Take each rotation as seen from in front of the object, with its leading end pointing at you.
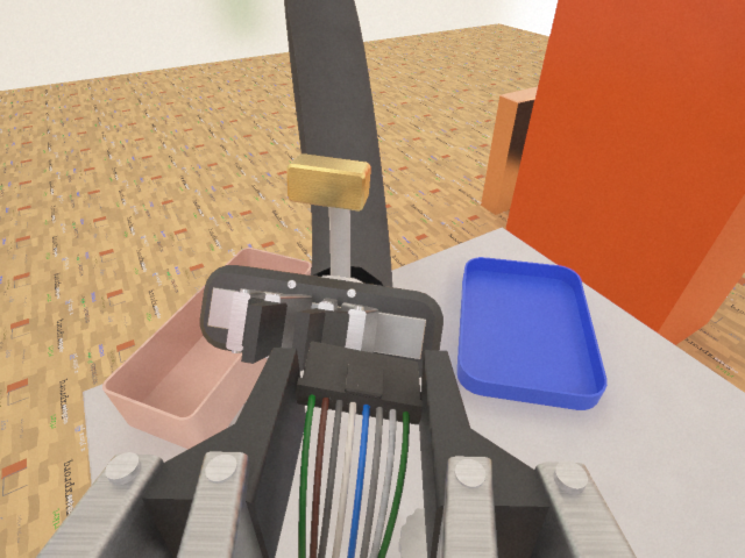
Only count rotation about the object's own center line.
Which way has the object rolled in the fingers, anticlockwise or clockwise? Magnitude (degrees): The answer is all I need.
Anticlockwise, 14.0 degrees

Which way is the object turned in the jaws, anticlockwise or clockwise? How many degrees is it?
Anticlockwise, 14.0 degrees
